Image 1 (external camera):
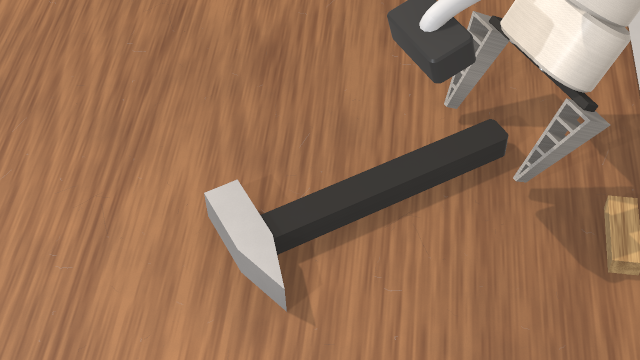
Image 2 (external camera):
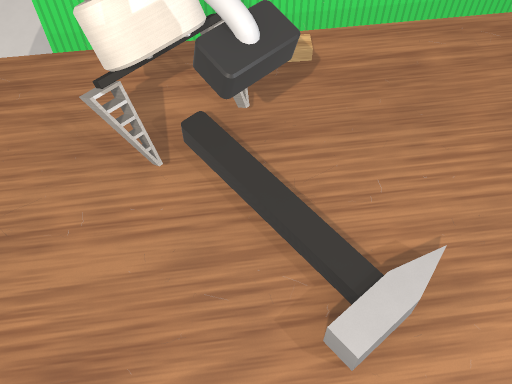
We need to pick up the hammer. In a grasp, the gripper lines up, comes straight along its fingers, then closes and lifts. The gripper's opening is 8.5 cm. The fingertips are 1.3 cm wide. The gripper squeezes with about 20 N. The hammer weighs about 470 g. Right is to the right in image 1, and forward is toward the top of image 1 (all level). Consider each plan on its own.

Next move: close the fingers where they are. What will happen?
It swings in the fingers, since they grip too far from its center of mass.

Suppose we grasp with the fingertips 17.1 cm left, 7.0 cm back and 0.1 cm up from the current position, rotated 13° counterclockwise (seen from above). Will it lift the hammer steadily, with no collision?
Yes
